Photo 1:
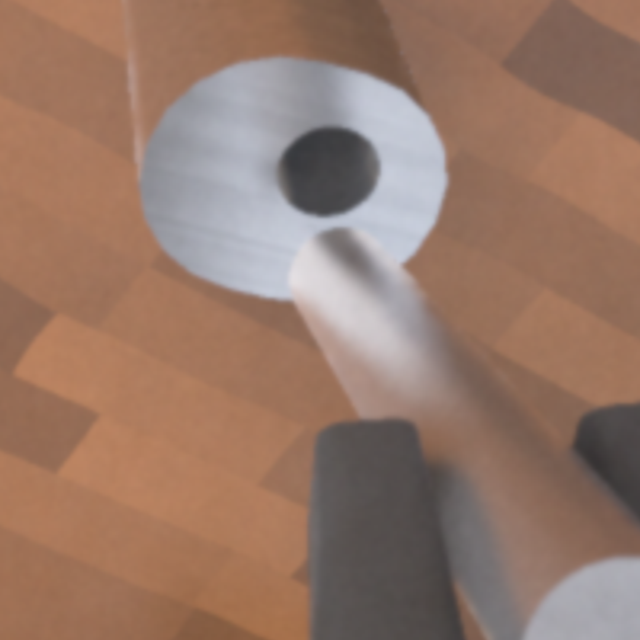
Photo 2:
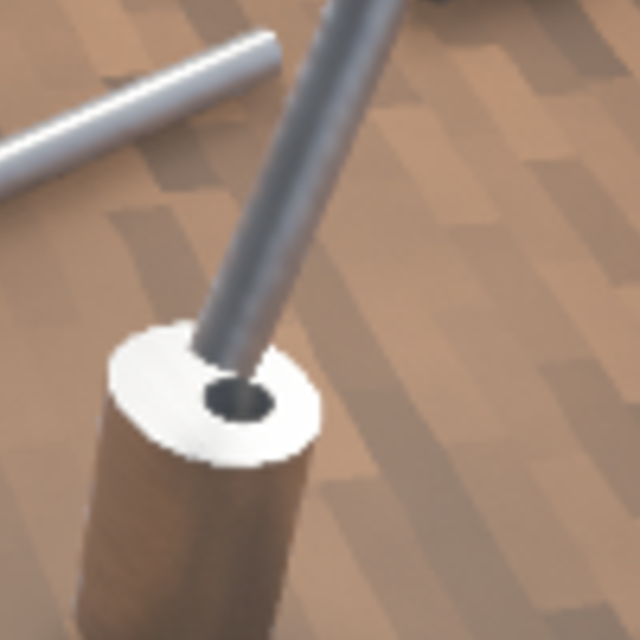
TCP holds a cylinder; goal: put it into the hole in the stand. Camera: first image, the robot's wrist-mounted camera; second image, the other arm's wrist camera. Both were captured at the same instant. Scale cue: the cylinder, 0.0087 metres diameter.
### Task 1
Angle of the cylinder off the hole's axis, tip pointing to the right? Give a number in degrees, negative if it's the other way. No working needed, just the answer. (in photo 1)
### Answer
-6

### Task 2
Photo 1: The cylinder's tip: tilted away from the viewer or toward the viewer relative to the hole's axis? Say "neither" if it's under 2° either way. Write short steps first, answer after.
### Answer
If it were straight, the cylinder would be seen about 36° from end-on
It's seen about 15° from end-on
Its tail end leans 36 - 15 = 21° toward the viewer, so its tip points away from the viewer
Final answer: Away

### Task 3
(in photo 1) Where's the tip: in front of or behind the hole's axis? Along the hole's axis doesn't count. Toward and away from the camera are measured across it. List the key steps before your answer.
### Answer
Photo 1: tip at (341, 278), hole at (328, 172)
Photo 2: tip at (222, 359), hole at (238, 400)
Let g be the gap along the axis, d the offset away from photo 1's camera, and s the offset to the right in photo 1
s ≈ -1.4 mm
In photo 1 it looks 8.7 mm out along the axis: 0.54 g + 0.84 d + 0.01 s = 8.7
In photo 2 it looks 4.1 mm out along the axis: 0.79 g - 0.58 d - 0.17 s = 4.1
Solving: g = 8.5 mm, d = 4.9 mm
Final answer: Behind

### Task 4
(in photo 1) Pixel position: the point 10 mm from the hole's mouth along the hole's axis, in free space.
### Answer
(347, 236)

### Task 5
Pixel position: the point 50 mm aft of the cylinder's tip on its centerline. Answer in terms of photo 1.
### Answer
(495, 486)

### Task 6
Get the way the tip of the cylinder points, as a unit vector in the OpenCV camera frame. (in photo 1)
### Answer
[-0.09, -0.06, 0.99]

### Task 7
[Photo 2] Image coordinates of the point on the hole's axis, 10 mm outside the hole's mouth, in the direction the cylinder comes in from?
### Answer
(251, 331)

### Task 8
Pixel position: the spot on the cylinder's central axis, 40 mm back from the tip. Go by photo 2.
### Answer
(358, 28)

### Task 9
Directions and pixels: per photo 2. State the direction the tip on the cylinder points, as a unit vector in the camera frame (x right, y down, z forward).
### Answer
[-0.34, 0.85, 0.41]

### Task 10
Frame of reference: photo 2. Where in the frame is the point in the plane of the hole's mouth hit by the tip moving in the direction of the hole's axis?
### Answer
(211, 418)

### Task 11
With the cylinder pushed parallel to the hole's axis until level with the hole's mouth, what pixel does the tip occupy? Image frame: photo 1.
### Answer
(326, 222)
